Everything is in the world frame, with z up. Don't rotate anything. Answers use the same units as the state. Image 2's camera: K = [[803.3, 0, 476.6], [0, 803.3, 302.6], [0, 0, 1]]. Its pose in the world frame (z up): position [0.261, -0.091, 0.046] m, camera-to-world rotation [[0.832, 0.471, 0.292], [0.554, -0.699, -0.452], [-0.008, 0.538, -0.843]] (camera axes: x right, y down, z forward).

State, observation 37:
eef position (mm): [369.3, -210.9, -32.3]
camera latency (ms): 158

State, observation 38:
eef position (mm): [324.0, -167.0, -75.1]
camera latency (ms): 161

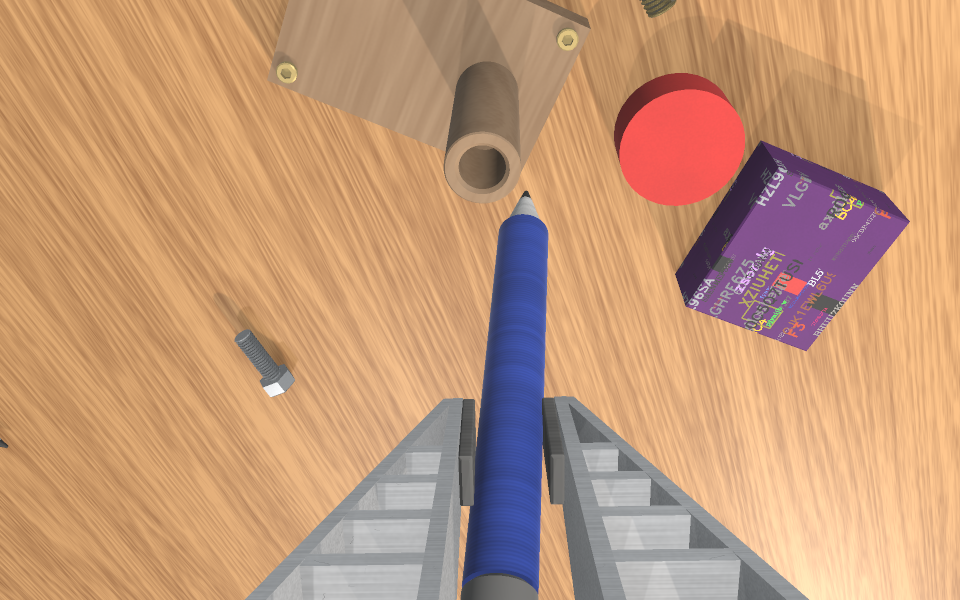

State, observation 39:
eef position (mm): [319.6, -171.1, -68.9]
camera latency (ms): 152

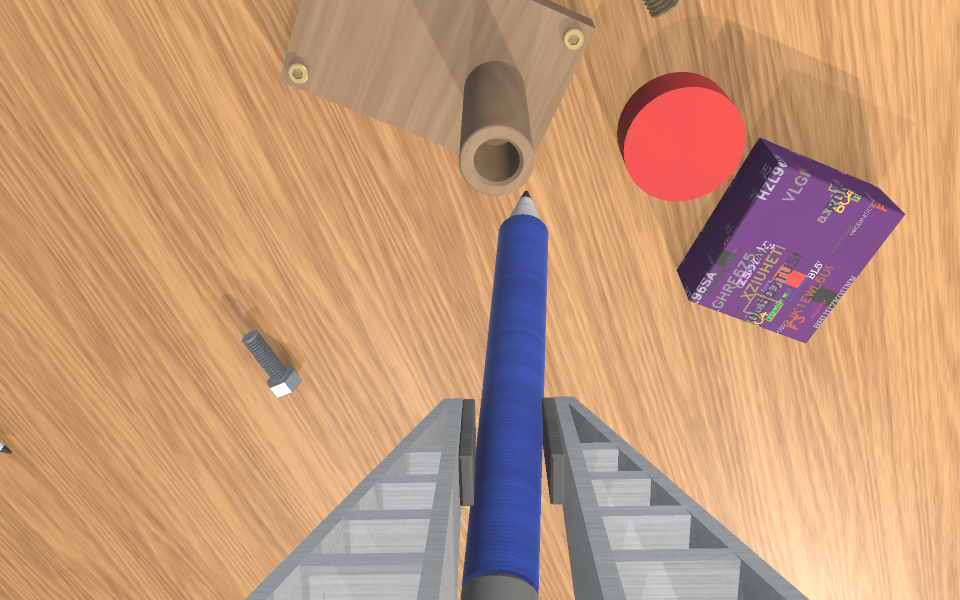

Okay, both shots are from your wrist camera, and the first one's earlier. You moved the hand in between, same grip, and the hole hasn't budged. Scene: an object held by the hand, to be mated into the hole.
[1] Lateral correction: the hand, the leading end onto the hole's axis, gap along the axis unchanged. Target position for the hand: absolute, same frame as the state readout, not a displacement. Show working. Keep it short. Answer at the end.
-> Now at [319.6, -171.1, -68.9]
Move by [-7.1, -2.6, 0.0]
x: 319.6 - 7.1 = 312.5
y: -171.1 - 2.6 = -173.7
z: -68.9 + 0.0 = -68.9
Answer: [312.5, -173.7, -68.9]
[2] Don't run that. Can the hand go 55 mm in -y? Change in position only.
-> [0.0, -55.0, 0.0]
